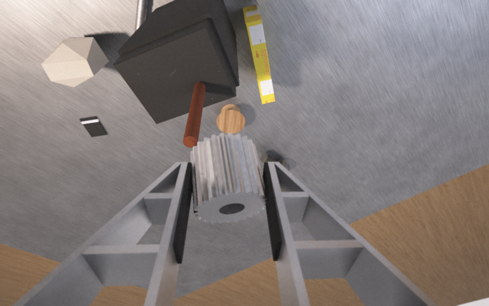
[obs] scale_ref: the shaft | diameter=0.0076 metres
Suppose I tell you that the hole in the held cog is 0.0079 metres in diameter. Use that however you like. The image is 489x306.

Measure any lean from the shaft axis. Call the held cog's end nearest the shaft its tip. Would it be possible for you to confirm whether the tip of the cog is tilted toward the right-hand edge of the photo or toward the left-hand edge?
It is tilted toward the left-hand edge.
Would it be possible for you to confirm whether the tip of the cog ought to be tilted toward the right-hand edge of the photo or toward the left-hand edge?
It ought to be tilted toward the right-hand edge.
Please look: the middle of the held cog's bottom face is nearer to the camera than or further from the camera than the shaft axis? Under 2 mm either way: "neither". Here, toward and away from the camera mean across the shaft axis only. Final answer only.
nearer
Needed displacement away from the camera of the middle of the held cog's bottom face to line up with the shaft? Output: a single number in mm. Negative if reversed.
+27
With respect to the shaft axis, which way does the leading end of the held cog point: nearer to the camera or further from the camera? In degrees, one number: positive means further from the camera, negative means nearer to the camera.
-12.0
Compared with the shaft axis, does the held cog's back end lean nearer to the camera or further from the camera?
further
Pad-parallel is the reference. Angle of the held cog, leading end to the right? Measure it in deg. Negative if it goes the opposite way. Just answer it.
-7.9
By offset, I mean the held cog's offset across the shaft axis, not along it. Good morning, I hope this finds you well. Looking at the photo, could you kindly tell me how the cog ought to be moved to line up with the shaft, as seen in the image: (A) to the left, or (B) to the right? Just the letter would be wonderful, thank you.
A
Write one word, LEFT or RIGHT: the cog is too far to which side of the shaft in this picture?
RIGHT
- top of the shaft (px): (190,144)
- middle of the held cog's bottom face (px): (223,153)
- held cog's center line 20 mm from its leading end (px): (231,206)
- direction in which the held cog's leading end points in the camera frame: [-0.18, -0.81, 0.56]
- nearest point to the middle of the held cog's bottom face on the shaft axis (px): (180,198)
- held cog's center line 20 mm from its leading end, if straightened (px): (222,199)
